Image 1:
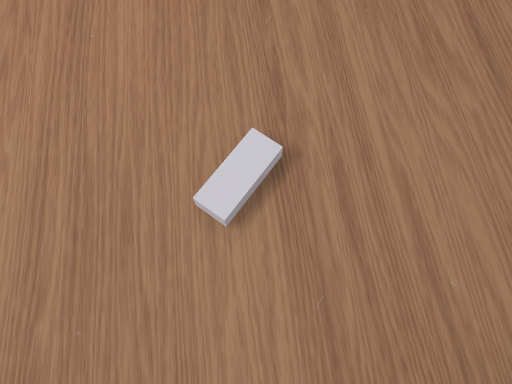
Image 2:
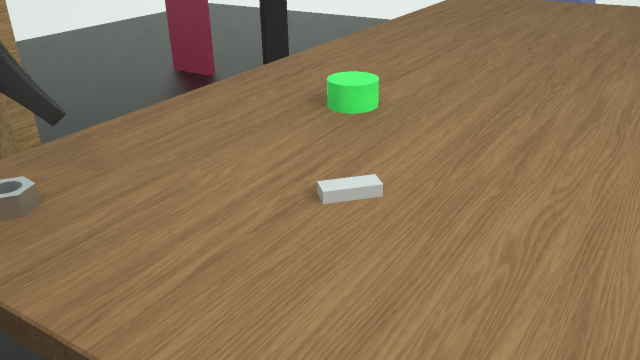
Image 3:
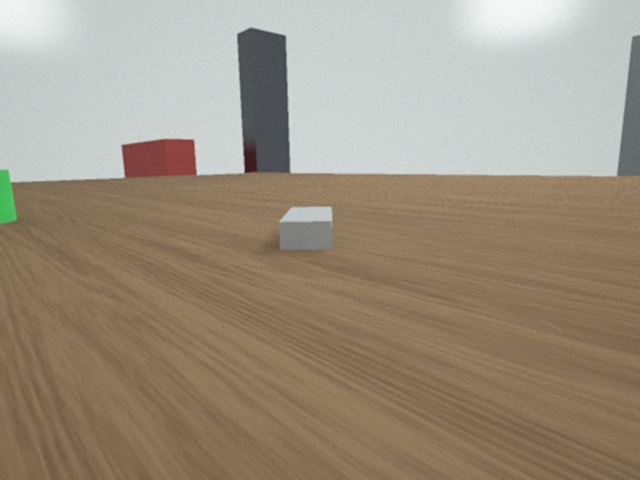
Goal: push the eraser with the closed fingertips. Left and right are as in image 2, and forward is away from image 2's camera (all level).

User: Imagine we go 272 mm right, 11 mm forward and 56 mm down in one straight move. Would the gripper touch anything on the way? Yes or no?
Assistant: No
